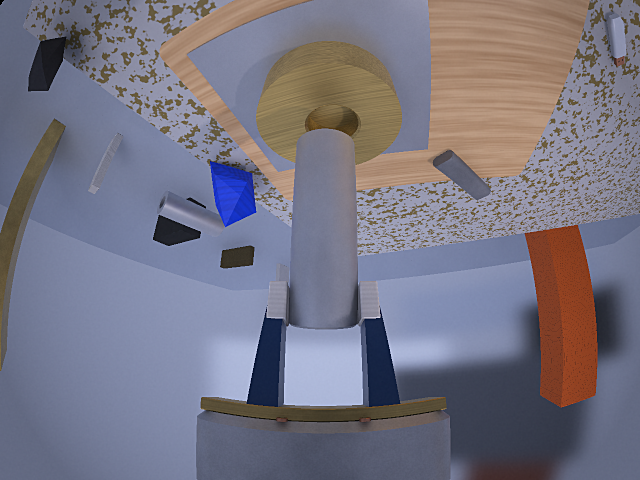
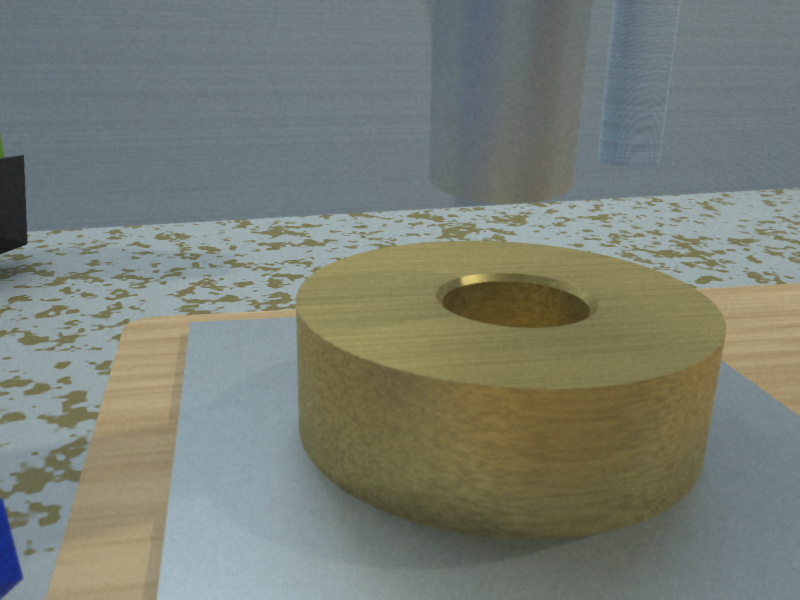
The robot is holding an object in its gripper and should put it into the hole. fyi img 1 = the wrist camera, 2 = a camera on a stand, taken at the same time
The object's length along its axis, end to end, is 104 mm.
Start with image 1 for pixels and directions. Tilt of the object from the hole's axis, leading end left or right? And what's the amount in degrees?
Right, 1°

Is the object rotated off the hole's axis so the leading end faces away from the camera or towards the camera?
Towards

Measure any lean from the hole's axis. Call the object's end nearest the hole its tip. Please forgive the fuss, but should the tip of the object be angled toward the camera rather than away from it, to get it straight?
No

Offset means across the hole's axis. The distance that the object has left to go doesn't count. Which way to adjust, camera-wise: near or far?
Far.

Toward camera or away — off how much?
8.9 mm toward the camera.

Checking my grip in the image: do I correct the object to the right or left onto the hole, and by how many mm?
Right, 5.1 mm

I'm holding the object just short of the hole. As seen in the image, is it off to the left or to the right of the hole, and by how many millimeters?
To the left, 5.1 mm
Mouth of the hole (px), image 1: (333, 125)
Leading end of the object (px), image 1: (325, 145)
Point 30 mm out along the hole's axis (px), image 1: (333, 157)
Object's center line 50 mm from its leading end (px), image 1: (324, 223)
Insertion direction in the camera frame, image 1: [0.01, -0.94, 0.34]
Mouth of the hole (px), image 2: (515, 297)
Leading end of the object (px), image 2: (500, 177)
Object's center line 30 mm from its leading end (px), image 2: (508, 52)
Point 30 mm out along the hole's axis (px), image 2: (525, 177)
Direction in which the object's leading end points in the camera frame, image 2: [0.00, 0.88, 0.48]
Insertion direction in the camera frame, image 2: [-0.02, 0.94, 0.35]
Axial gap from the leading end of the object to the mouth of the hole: 28.0 mm
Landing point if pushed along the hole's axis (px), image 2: (493, 285)
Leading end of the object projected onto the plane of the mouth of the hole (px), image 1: (325, 116)

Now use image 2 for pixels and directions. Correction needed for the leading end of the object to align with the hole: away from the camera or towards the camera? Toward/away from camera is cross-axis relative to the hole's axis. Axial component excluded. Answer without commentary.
Towards

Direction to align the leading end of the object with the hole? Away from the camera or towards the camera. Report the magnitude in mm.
Towards, 8.4 mm
